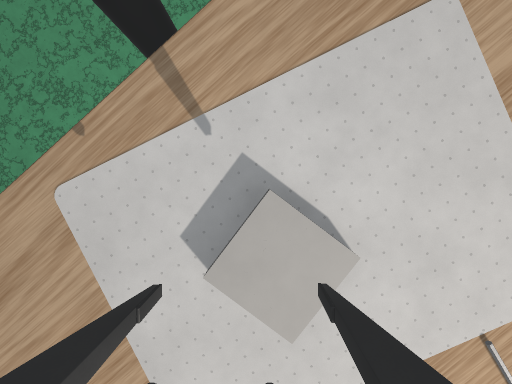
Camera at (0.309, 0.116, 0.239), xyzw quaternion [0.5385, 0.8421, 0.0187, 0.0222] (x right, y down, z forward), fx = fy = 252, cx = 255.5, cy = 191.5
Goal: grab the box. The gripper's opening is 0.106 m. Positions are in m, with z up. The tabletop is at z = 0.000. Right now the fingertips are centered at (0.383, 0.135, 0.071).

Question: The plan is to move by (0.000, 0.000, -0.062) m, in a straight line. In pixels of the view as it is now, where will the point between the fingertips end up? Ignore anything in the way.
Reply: (245, 259)

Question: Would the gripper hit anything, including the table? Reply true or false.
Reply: true
